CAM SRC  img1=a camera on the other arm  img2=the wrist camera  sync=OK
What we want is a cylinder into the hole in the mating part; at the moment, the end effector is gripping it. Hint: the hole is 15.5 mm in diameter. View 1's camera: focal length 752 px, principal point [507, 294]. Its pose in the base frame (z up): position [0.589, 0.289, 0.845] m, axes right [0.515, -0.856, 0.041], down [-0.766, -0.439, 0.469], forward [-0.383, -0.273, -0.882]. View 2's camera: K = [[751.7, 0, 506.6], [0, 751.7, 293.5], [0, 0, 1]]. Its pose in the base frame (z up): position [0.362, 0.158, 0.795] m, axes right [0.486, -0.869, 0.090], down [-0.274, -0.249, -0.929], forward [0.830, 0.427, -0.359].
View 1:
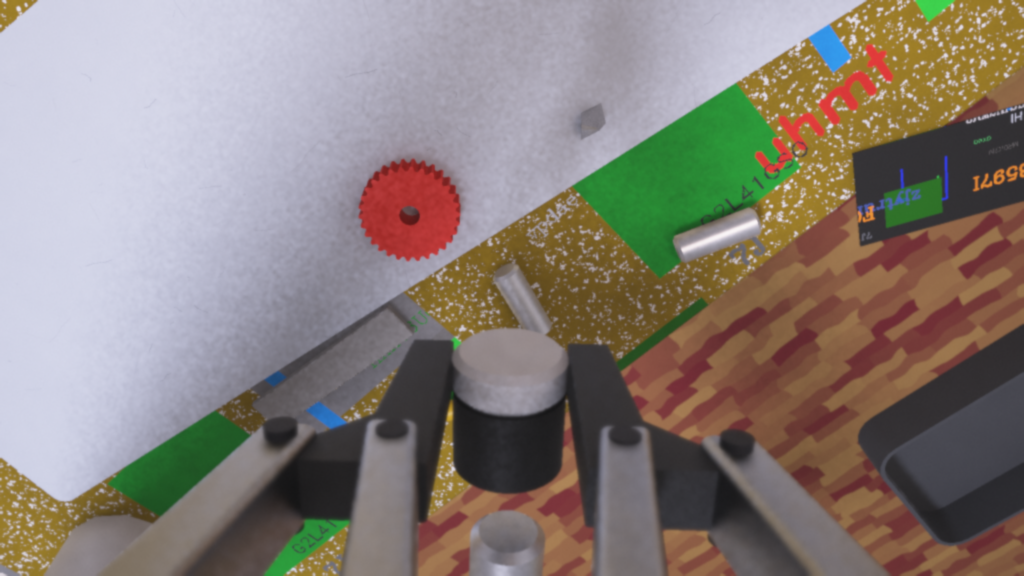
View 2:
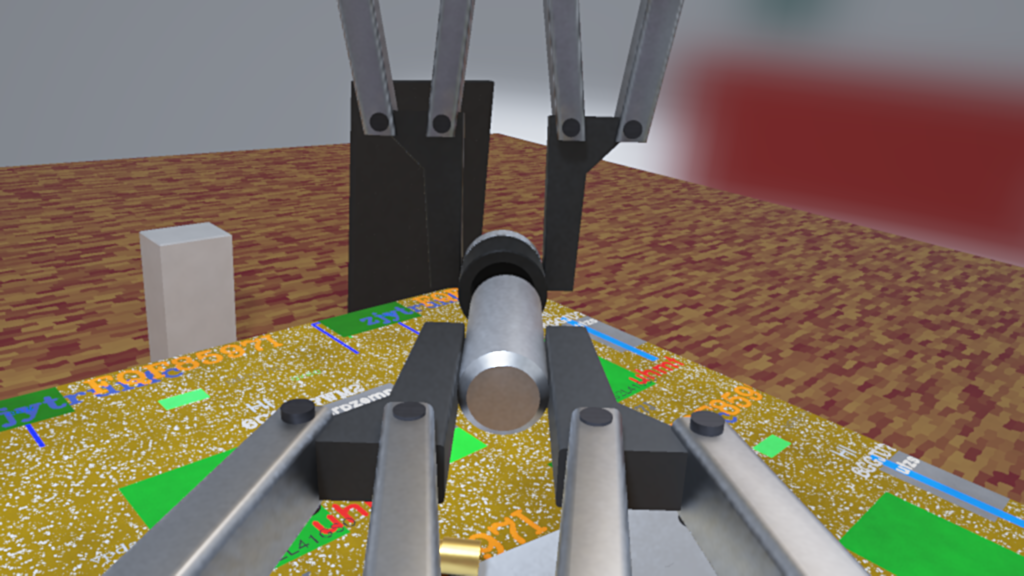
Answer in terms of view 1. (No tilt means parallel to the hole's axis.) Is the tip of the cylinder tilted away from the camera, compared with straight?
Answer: No
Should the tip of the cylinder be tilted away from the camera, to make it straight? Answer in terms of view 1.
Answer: Yes
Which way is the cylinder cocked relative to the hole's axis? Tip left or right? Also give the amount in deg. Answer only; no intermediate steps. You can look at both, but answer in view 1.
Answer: 1° right
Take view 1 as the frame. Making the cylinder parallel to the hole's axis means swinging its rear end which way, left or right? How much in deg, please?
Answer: 1° right
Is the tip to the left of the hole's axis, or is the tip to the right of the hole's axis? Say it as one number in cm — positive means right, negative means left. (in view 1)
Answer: 0.05
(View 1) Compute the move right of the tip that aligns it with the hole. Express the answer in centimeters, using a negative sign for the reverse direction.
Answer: -0.05
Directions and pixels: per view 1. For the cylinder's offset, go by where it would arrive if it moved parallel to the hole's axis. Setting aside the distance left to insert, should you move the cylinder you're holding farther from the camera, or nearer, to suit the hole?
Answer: Farther
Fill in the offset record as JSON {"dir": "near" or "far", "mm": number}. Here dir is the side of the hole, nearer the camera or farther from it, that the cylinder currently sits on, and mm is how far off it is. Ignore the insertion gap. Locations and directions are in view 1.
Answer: {"dir": "near", "mm": 1.9}
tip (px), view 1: [508, 530]
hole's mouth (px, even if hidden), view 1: [507, 460]
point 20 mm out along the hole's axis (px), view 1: [505, 541]
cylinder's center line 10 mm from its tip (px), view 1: [506, 567]
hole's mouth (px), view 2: [502, 294]
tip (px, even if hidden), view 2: [505, 306]
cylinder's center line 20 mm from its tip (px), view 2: [504, 342]
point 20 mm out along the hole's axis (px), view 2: [503, 321]
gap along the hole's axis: 1.56 cm
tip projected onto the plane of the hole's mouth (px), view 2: [505, 286]
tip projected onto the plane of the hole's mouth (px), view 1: [510, 466]
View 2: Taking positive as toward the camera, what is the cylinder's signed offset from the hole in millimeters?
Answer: +1.9 mm
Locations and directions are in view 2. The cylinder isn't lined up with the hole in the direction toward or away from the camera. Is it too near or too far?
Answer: Too near
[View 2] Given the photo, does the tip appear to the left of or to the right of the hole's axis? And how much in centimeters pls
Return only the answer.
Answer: 0.06 cm right
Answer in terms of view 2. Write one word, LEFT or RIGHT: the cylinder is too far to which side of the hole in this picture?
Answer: RIGHT
